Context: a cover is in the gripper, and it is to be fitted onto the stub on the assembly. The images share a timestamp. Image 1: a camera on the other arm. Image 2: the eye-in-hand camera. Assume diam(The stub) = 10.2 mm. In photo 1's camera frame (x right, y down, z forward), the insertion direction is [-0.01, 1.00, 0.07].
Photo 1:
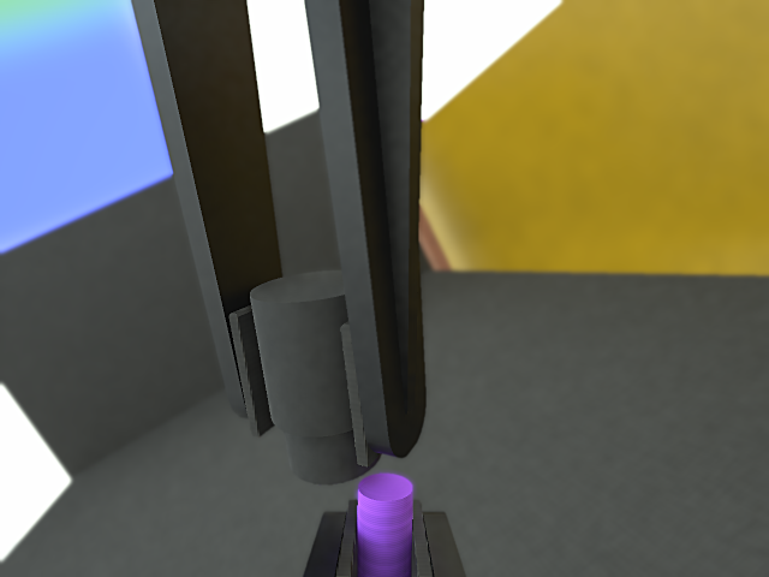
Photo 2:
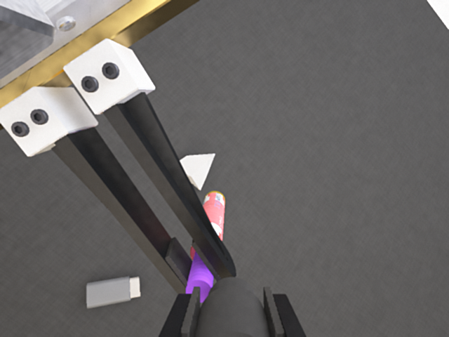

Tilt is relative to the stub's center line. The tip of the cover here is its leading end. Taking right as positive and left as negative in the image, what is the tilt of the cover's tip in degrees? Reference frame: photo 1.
7°
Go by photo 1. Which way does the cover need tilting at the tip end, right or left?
Left
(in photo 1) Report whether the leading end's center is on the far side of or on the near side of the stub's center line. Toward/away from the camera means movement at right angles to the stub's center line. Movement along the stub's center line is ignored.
Far side
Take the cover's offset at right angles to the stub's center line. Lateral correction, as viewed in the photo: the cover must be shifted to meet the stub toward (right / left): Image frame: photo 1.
Right
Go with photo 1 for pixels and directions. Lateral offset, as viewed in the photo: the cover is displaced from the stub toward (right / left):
Left
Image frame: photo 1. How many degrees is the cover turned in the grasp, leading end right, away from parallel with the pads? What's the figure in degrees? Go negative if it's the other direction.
0
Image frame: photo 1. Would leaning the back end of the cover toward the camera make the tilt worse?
Yes
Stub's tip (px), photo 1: x=385, y=486
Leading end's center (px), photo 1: x=336, y=454
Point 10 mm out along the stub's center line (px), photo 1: x=386, y=433
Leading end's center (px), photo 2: x=231, y=301
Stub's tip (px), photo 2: x=198, y=291
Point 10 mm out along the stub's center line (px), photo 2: x=195, y=310
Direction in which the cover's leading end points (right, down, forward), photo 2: [0.02, -0.02, 1.00]
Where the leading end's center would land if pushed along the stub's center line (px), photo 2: x=231, y=297
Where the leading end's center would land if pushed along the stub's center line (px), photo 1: x=336, y=464
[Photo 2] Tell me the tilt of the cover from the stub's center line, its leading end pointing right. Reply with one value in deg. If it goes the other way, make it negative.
+1
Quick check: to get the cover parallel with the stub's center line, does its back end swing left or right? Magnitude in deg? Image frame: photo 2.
Right, 1 degree
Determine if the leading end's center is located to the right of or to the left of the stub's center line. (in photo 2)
Right
